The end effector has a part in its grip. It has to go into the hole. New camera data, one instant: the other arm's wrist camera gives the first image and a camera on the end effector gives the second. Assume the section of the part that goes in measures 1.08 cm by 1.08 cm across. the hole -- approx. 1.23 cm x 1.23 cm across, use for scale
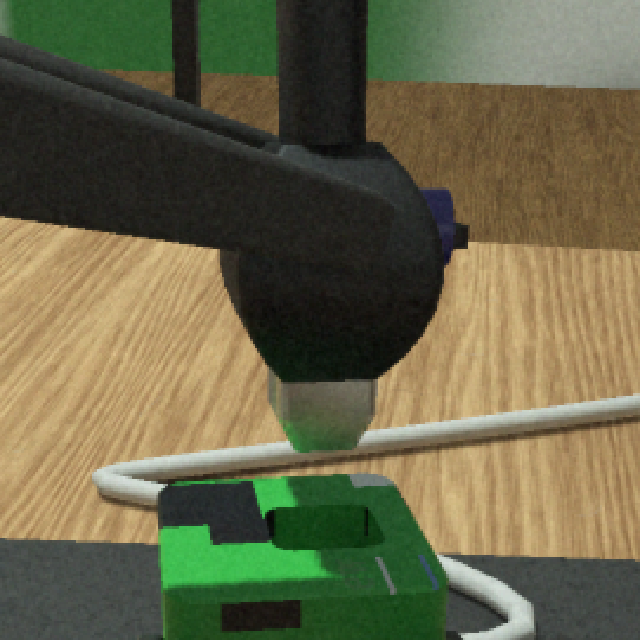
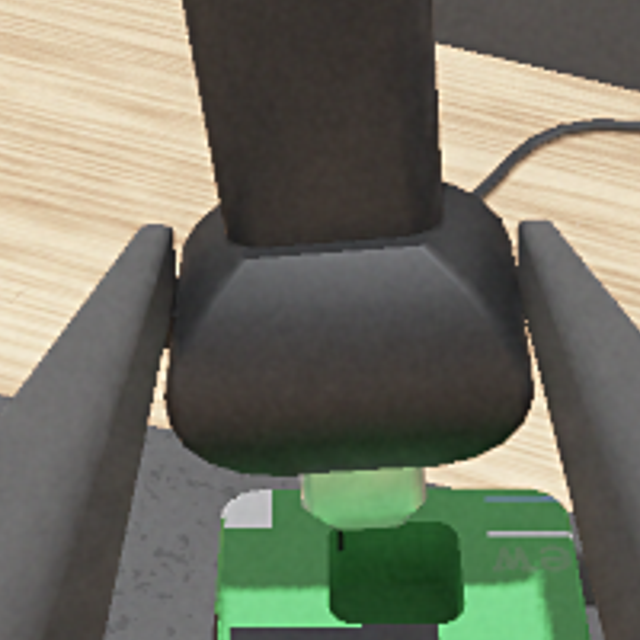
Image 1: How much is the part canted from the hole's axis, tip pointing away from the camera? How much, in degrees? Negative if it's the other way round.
-4
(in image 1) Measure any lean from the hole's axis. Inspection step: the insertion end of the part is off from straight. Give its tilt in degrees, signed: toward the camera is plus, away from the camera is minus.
4°
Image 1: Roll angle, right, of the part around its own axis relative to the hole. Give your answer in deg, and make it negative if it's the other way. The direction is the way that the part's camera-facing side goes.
0
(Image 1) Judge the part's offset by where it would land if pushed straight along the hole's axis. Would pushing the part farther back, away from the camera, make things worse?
Yes
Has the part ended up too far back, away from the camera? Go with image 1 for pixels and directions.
Yes
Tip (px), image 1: (321, 443)
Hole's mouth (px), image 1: (323, 526)
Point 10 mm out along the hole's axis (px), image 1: (324, 440)
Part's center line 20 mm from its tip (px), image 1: (320, 257)
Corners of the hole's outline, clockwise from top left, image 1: (262, 508), (367, 503), (388, 545), (274, 551)
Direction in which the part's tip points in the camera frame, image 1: [0.03, 0.94, 0.33]
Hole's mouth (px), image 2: (394, 571)
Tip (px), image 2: (367, 500)
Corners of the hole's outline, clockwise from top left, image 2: (327, 521), (457, 520), (467, 623), (328, 624)
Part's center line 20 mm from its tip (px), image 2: (346, 326)
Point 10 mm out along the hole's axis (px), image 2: (394, 491)
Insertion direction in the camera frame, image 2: [0.04, 0.86, 0.51]
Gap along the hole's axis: 8.8 mm
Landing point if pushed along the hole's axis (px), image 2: (368, 570)
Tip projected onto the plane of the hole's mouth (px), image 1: (320, 517)
